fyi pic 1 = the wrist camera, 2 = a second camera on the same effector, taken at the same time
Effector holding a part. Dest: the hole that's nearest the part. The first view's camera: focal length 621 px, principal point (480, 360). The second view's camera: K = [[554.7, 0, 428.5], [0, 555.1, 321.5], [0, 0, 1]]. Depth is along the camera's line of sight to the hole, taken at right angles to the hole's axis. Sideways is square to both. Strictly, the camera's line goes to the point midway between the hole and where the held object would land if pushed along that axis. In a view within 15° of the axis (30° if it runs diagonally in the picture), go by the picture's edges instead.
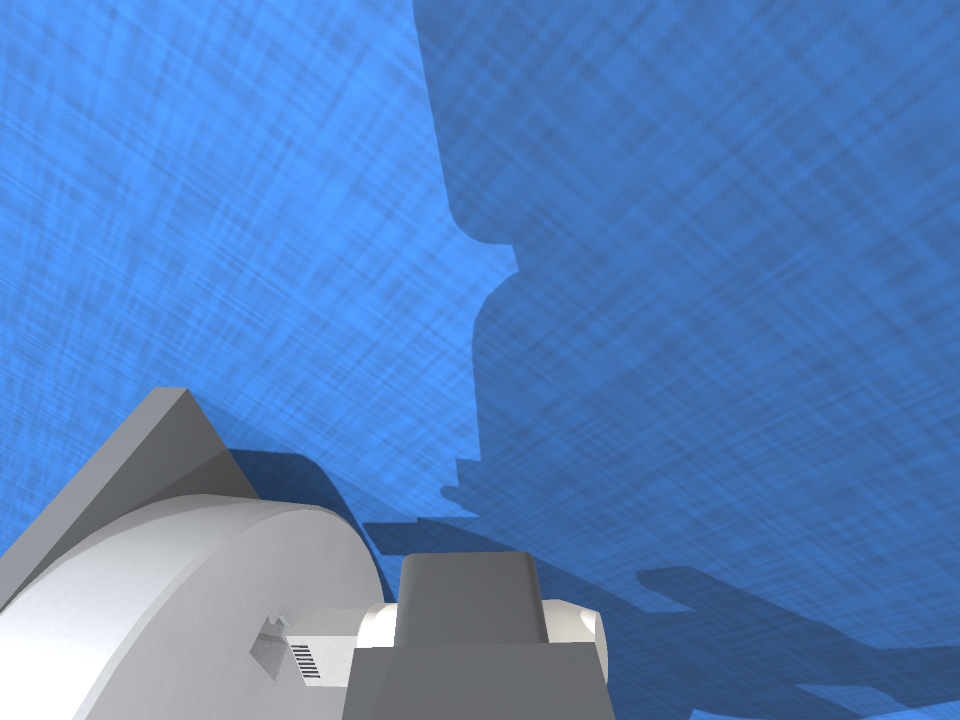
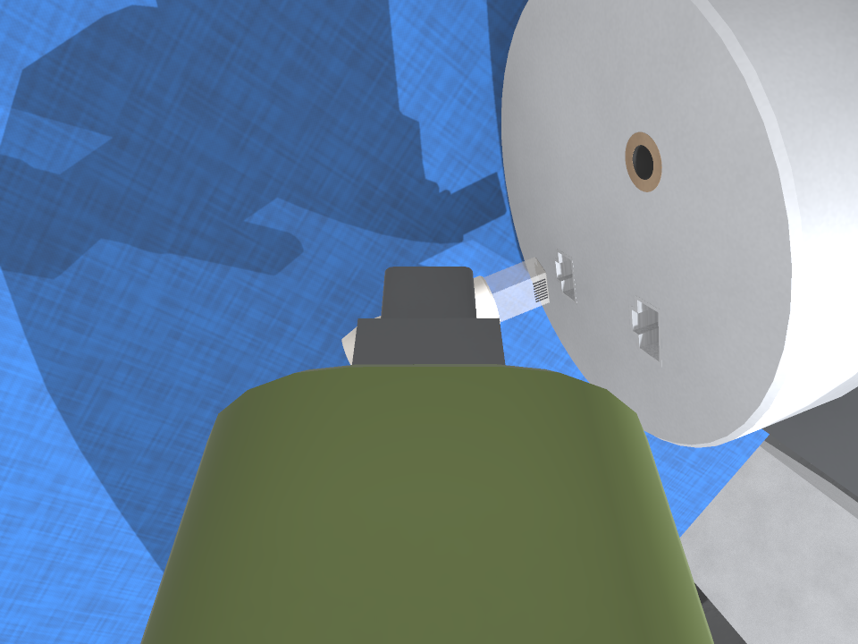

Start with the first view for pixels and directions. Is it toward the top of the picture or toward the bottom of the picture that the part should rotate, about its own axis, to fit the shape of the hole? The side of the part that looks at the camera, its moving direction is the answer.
down
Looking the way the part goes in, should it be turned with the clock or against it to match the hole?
Against it
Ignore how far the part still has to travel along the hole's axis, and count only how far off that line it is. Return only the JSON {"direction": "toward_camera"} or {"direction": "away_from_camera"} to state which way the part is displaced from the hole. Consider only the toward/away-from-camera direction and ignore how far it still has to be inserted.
{"direction": "away_from_camera"}
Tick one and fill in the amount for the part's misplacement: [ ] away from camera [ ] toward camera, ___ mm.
Away from camera, 1.0 mm
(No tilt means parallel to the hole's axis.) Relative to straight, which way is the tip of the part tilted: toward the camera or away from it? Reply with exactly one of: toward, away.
away
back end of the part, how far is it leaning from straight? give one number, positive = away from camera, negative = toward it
-5°
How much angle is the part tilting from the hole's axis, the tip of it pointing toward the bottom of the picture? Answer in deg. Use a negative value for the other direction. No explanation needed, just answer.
8
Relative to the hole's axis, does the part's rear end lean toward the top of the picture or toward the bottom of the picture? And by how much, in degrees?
up, 8 degrees
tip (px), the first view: (304, 647)
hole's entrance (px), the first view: (271, 648)
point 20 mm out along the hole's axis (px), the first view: (367, 667)
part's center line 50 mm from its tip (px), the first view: (568, 648)
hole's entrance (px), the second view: (566, 276)
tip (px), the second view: (543, 279)
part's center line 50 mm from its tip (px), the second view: (368, 349)
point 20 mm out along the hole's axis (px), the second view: (497, 299)
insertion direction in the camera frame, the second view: [0.94, -0.31, 0.15]
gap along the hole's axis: 6.0 mm
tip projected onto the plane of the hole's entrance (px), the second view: (563, 272)
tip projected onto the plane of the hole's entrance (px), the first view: (276, 642)
